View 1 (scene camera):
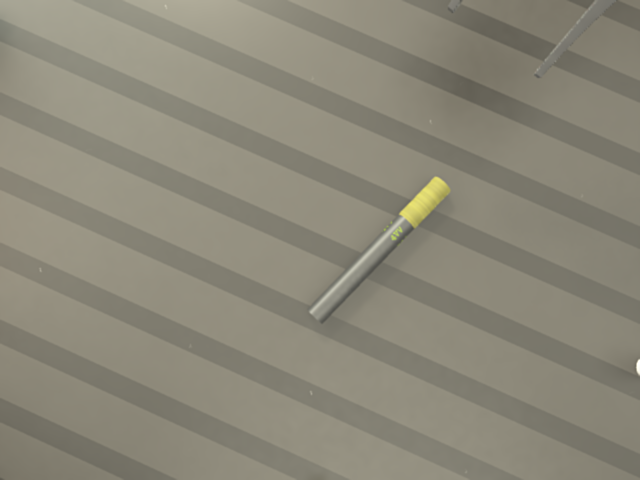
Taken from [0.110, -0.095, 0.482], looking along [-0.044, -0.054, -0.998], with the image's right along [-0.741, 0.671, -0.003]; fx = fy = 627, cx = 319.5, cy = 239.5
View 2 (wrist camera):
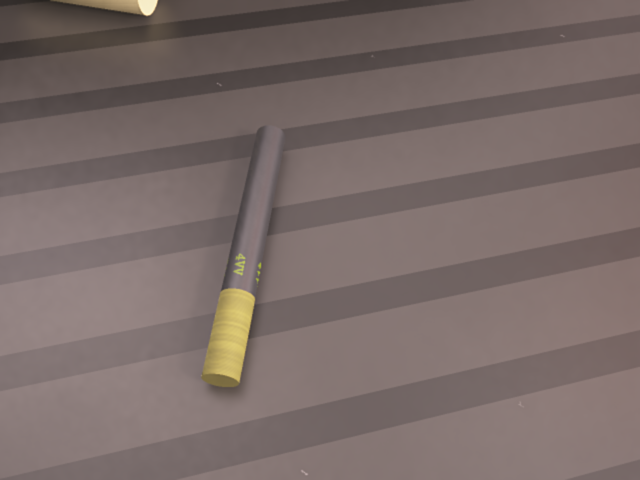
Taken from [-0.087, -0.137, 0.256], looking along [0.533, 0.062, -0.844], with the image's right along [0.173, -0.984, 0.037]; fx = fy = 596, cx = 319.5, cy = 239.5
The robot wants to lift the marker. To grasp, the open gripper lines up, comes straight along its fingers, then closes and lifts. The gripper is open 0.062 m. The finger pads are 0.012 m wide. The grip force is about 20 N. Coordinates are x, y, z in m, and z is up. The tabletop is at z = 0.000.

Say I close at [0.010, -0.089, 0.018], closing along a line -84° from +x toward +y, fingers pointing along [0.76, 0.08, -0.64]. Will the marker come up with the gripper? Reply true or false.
false
